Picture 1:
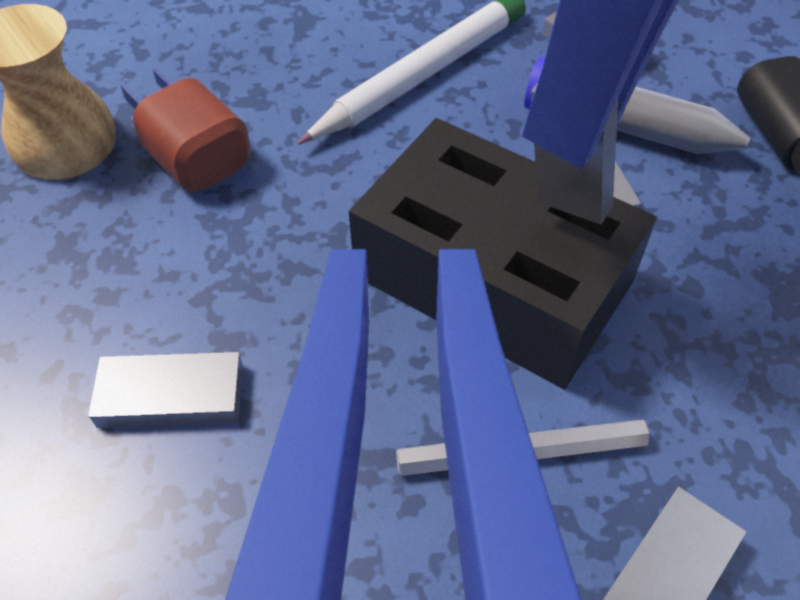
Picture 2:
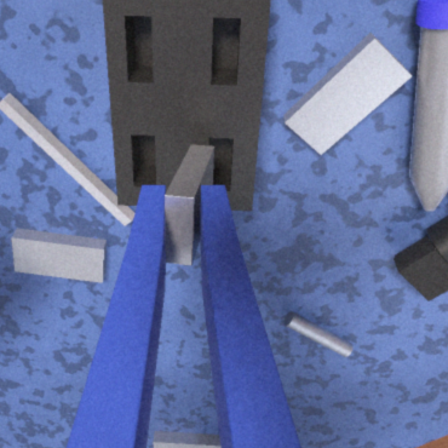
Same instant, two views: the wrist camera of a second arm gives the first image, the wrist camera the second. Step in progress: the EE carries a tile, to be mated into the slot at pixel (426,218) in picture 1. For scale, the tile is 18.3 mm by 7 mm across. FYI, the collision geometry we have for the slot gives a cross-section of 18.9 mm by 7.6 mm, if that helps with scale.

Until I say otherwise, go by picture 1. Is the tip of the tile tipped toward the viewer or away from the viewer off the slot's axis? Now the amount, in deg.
away, 2°
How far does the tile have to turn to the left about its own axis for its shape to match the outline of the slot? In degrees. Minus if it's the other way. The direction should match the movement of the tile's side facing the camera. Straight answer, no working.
0
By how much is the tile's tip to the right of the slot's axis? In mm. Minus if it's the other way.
39.0
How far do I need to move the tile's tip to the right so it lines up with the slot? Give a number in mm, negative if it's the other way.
-39.0
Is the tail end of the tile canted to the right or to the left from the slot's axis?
left
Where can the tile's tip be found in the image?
[574, 204]
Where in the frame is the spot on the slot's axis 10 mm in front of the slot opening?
[427, 193]
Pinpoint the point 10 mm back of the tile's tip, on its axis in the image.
[574, 178]
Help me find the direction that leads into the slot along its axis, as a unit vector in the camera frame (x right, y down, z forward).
[0.01, 0.58, 0.81]
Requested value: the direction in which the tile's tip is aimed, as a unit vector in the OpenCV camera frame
[0.17, 0.57, 0.80]
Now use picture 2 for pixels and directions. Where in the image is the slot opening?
[139, 50]
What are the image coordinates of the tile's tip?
[201, 174]
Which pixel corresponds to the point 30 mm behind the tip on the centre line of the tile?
[184, 216]
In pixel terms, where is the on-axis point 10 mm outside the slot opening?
[133, 61]
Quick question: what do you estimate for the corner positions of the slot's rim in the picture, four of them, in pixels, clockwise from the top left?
[124, 15], [151, 16], [153, 83], [127, 82]
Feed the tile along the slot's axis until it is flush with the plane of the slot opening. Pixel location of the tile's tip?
[203, 160]
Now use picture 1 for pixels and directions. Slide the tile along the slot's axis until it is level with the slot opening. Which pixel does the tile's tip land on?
[569, 226]
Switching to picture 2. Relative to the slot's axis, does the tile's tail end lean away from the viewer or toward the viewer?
toward
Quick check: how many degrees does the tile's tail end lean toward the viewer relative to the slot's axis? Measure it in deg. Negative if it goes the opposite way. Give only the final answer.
6
